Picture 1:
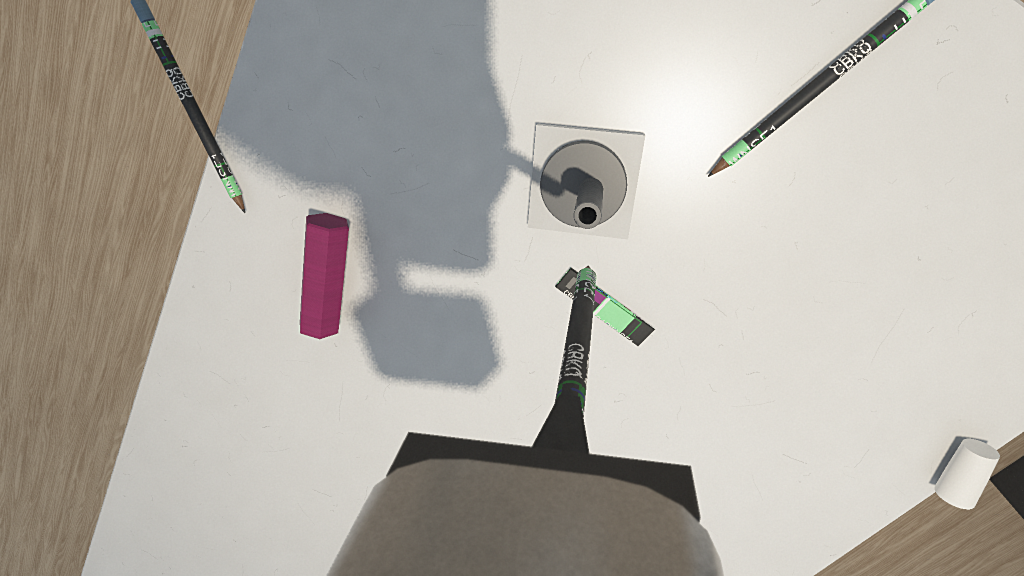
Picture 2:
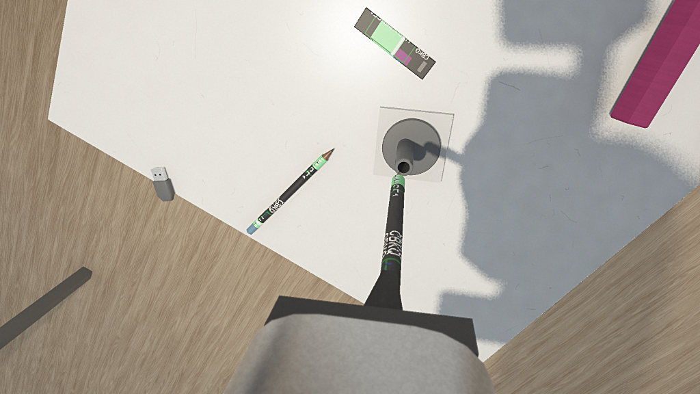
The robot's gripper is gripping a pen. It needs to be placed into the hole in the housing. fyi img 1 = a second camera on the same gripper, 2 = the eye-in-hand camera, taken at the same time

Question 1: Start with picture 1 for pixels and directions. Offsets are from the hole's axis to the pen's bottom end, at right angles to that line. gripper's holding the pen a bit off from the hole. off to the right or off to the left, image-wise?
to the right
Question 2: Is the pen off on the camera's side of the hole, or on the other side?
the other side
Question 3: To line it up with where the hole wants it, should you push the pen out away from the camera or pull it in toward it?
Pull in
